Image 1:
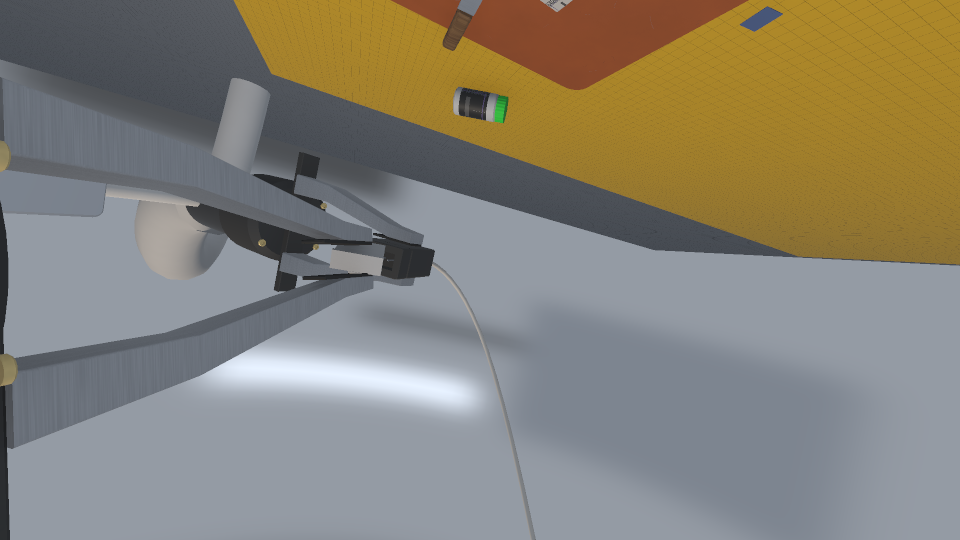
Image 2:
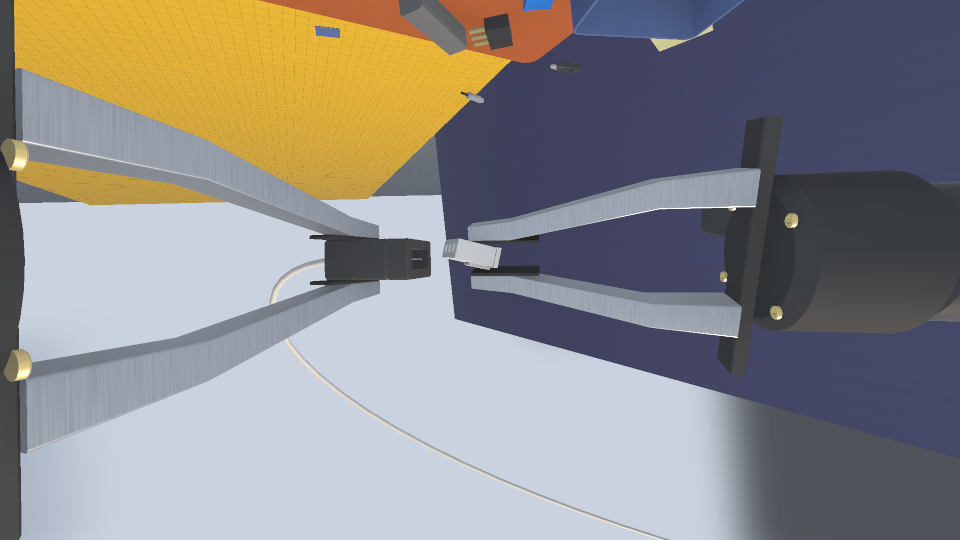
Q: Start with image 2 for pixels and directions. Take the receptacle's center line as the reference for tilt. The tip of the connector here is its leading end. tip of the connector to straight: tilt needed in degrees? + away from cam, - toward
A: +31.9°
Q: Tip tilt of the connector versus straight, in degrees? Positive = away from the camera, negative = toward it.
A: -31.9°
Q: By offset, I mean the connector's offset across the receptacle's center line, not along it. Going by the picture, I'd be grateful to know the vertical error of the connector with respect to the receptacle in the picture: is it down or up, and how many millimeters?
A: Up, 4.6 mm
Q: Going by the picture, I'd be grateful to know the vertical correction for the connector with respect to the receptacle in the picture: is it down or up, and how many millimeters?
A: Down, 4.6 mm
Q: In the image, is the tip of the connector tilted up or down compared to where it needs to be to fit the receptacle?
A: up
